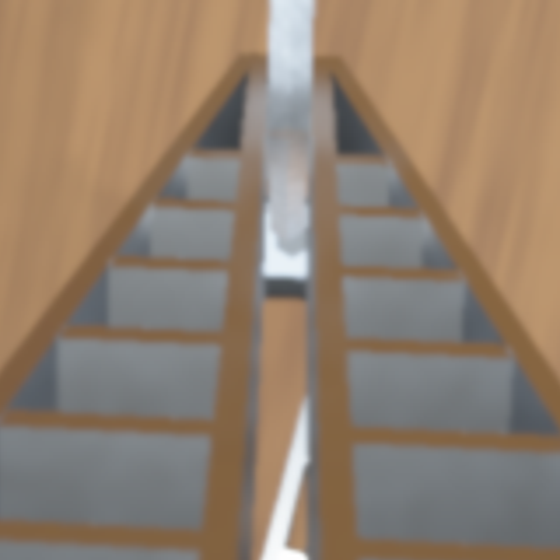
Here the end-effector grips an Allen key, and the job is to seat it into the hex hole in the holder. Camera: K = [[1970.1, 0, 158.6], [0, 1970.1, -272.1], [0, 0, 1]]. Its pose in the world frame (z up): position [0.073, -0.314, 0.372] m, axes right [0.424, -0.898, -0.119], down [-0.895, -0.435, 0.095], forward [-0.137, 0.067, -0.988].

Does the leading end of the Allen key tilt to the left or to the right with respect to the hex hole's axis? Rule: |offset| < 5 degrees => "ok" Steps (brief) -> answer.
Leading end at x=286, y=222
30 mm back along its center line: x=288, y=149
If it were straight, that would be at x=276, y=190
The difference has a component of 12.8 px to the right
At about 11.98 px/mm, that's 12.8 / 11.98 = 1.1 mm
Its tail end leans asin(1.1 / 30) = 2° that way, so its leading end points to the left
Answer: ok
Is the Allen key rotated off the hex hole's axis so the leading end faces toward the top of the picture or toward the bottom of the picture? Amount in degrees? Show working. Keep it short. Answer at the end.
Leading end at x=286, y=222
30 mm back along its center line: x=288, y=149
If it were straight, that would be at x=276, y=190
The difference has a component of 40.9 px toward the top of the picture
At about 12.19 px/mm, that's 40.9 / 12.19 = 3.4 mm
Its tail end leans asin(3.4 / 30) = 7° that way, so its leading end points toward the bottom of the picture
Answer: 7 degrees down
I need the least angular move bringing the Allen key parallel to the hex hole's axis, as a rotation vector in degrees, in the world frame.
[1, -7, 1]
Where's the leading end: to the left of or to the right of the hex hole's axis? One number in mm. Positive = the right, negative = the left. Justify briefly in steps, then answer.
Leading end at x=286, y=222, hex hole at x=291, y=239
Gap along the axis ≈ 20.6 mm
Pushed straight in, it lands at x=292, y=239
Its miss has a component of 0.3 px to the right
Scale that way ≈ 9.32 px/mm
Offset = 0.3 / 9.32 = 0.0 mm
Answer: 0.0
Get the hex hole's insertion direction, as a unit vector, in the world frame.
[-0.38, -0.16, -0.91]
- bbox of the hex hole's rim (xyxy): [275, 220, 308, 257]
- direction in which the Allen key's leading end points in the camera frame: [0.05, 0.43, 0.90]
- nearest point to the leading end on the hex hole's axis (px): x=286, y=221
